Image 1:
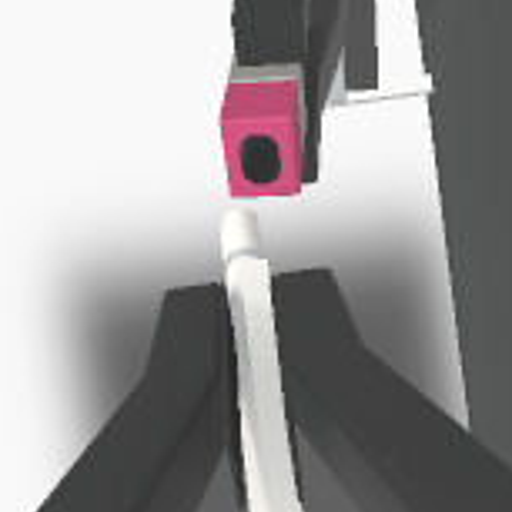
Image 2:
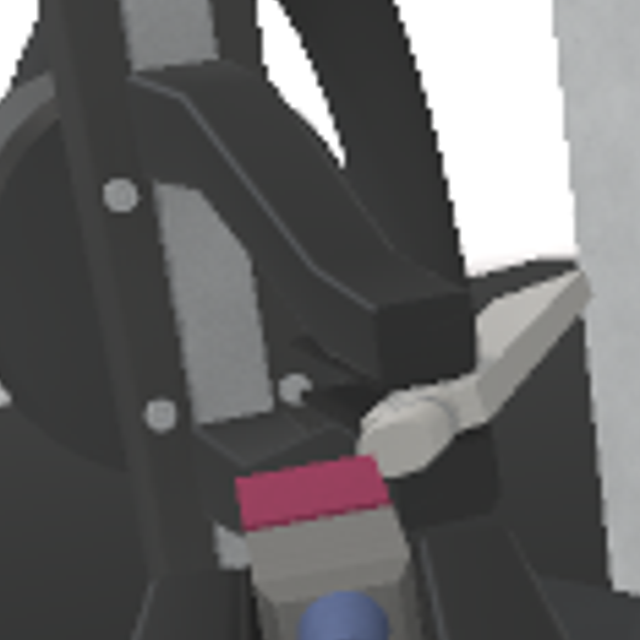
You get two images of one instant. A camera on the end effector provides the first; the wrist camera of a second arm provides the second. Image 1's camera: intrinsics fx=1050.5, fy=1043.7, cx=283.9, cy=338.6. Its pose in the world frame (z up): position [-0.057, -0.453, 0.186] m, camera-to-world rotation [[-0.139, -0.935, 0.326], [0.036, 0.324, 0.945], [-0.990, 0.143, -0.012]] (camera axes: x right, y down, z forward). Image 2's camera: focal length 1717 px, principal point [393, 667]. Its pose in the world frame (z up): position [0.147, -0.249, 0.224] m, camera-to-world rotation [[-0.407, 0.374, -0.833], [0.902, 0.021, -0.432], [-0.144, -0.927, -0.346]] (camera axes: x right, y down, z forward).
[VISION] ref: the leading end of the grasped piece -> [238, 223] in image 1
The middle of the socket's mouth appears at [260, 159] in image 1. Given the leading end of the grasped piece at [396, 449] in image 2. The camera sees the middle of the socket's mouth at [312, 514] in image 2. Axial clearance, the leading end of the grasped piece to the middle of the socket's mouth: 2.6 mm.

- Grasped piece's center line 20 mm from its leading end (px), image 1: [254, 346]
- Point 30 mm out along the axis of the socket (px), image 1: [241, 290]
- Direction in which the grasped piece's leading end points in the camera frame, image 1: [-0.12, -0.88, 0.47]
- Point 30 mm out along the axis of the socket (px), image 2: [284, 404]
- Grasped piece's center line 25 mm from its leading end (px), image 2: [458, 385]
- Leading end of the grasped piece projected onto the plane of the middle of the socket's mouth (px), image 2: [400, 459]
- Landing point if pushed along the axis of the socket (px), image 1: [240, 213]
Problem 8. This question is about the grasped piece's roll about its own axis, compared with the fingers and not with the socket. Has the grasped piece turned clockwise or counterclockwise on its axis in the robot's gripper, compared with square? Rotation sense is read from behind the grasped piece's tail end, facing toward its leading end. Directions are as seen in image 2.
Clockwise
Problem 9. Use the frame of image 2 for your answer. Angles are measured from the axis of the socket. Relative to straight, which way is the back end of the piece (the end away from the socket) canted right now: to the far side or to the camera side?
Far side
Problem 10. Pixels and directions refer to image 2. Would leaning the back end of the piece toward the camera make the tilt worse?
No
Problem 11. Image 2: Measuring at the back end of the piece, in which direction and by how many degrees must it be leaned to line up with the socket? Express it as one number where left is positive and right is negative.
+21°
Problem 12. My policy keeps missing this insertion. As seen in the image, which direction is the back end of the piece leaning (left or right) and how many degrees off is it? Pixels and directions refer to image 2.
Right, 21 degrees
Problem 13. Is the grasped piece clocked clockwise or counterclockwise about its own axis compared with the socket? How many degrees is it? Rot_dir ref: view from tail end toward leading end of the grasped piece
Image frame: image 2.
15 deg clockwise
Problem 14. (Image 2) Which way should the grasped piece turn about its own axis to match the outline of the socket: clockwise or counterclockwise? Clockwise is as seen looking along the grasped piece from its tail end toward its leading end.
Counterclockwise
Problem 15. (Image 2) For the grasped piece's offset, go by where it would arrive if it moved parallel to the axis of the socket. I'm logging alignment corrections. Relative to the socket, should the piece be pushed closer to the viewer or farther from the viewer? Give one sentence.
It should be pushed farther from the viewer.
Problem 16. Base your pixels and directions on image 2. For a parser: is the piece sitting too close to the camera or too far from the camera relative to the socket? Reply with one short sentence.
It is too close to the camera.
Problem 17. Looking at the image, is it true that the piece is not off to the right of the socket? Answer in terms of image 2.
No
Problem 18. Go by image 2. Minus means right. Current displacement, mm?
-9 mm
